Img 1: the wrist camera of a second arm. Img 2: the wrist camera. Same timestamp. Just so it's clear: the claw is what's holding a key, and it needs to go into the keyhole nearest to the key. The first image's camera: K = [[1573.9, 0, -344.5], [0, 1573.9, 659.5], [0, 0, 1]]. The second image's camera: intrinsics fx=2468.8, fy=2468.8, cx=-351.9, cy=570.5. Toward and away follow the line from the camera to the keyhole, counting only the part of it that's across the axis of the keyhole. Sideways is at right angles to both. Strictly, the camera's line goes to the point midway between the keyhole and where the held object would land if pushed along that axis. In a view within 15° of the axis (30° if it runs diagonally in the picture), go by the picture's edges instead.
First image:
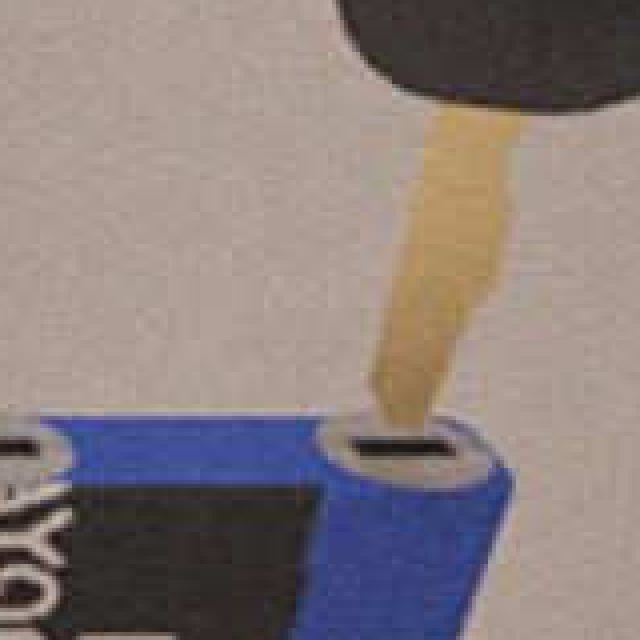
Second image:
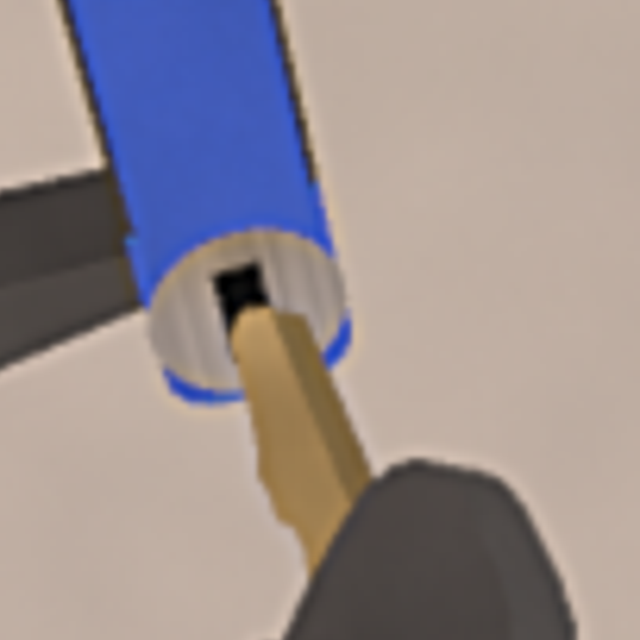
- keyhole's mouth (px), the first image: [403, 448]
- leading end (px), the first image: [409, 424]
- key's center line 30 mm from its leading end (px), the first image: [518, 19]
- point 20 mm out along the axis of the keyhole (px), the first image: [480, 199]
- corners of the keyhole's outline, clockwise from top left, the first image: [346, 438], [443, 438], [461, 458], [361, 458]
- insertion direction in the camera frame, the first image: [0.00, 0.81, 0.58]
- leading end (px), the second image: [254, 329]
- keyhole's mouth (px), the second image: [246, 312]
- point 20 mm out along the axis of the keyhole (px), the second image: [309, 505]
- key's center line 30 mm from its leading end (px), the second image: [374, 628]
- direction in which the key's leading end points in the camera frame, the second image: [-0.03, -0.64, 0.77]
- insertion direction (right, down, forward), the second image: [-0.01, -0.66, 0.75]
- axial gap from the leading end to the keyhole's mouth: 2.0 mm
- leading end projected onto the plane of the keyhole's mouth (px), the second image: [248, 311]
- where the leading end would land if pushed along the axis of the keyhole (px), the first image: [402, 447]
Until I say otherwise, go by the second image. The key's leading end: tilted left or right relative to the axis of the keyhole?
left
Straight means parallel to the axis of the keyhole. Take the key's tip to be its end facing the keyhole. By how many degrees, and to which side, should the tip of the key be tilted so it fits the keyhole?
2° to the right
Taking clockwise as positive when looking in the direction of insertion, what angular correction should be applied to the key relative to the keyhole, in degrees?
-34°
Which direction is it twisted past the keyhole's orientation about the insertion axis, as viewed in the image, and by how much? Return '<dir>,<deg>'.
clockwise,34
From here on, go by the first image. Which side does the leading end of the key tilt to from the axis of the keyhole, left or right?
right
